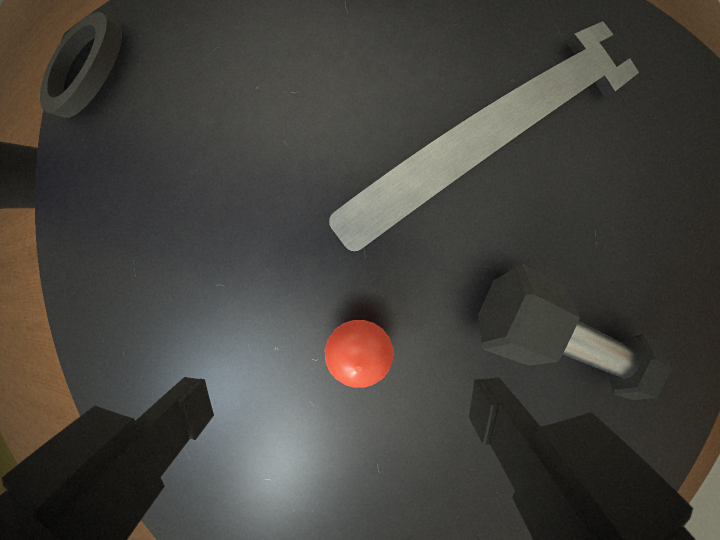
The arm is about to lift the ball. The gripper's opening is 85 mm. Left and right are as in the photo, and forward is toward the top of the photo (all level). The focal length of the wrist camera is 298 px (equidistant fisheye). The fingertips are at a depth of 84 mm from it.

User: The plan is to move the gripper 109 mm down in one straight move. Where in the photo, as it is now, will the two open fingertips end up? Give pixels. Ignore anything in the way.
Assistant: [286, 311] and [415, 308]

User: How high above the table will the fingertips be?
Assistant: -14 mm

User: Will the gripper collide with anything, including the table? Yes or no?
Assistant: Yes

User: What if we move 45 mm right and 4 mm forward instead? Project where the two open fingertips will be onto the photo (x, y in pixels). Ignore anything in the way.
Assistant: [344, 398] and [583, 370]

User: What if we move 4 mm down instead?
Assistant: [214, 392] and [467, 392]
